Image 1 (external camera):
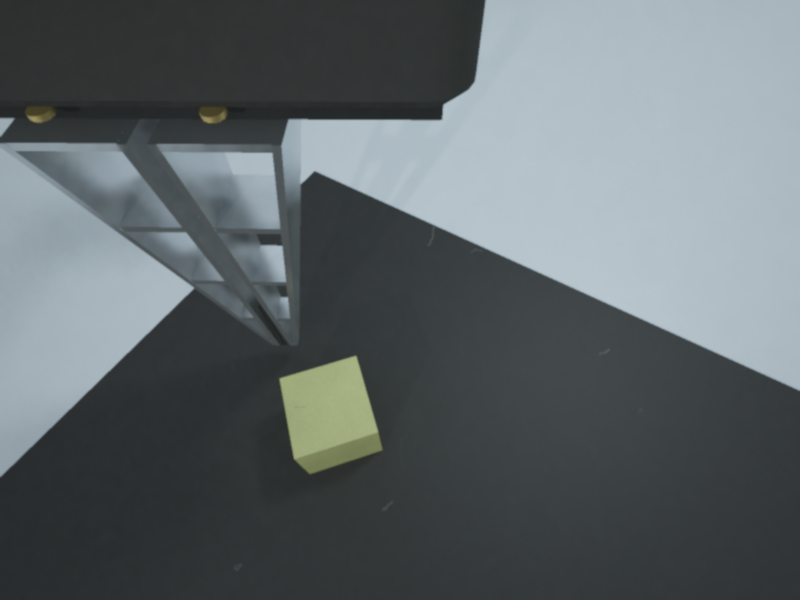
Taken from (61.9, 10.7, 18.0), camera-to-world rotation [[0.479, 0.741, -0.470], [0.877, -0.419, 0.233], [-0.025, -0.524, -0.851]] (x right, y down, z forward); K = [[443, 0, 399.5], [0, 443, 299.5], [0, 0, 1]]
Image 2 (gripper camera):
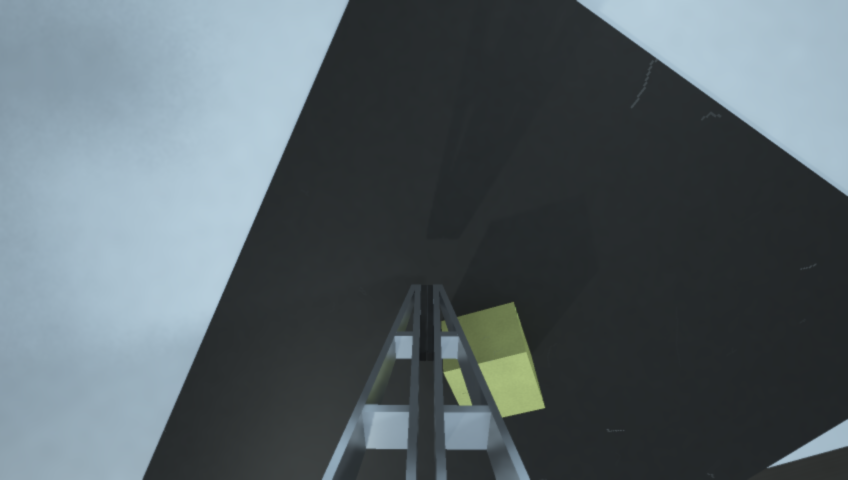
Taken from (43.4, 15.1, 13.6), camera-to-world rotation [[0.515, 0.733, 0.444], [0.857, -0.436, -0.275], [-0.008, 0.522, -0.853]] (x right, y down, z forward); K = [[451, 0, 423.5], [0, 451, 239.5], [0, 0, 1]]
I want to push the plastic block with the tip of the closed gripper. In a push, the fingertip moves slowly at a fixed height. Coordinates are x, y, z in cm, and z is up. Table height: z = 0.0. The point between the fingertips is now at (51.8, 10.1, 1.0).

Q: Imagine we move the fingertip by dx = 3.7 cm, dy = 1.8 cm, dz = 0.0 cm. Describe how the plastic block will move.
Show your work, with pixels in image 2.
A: The push goes from (426, 289) to (518, 336).
In image 2, it goes mostly right.
The center of mass is at (491, 362). Projected to the push's height, it's at (490, 356).
The push's line passes above the center of mass.
Pushing right, above the center of mass, turns it clockwise.
Answer: It slides, and turns clockwise by about 30° (seen from above).

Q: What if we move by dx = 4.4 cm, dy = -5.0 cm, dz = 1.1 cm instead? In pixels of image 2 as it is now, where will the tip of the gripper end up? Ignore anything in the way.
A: (376, 430)

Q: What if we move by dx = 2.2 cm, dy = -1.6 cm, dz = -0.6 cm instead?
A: (420, 334)
